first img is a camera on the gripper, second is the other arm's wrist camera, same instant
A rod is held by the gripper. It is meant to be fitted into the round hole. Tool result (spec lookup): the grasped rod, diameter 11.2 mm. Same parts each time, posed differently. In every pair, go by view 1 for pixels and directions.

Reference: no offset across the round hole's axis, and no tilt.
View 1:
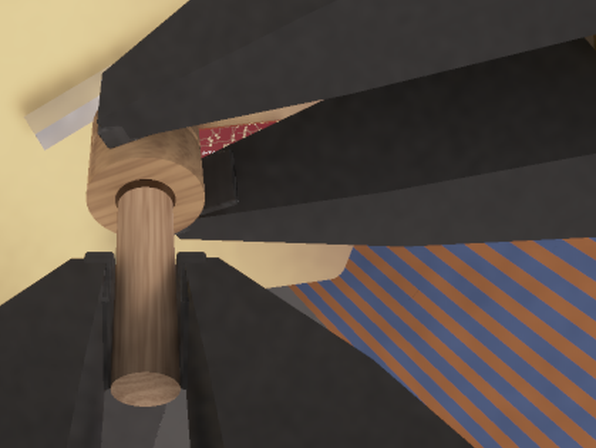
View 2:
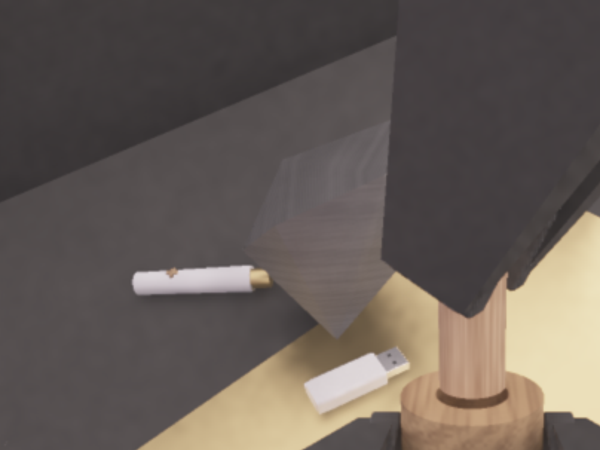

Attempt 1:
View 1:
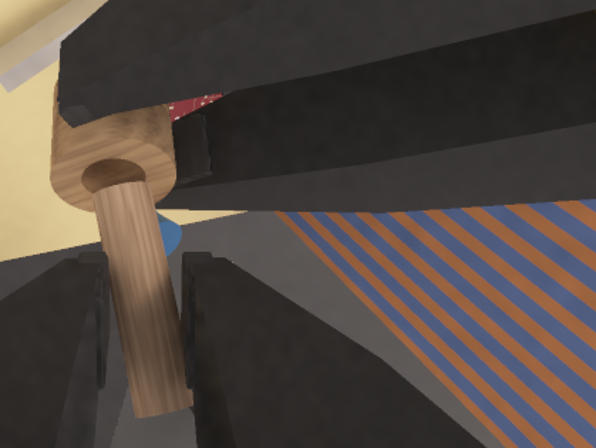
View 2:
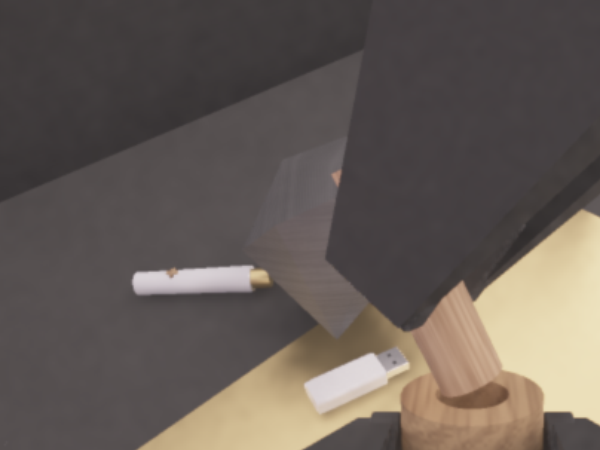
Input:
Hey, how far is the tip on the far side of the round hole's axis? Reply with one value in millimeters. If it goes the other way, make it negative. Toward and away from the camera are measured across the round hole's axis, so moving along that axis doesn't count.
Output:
-0.6

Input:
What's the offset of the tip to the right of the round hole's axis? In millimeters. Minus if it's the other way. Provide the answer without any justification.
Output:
1.4

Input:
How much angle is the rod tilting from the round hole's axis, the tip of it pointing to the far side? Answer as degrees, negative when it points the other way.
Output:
-22.9

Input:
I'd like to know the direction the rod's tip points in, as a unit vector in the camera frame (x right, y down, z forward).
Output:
[-0.21, -0.94, 0.28]
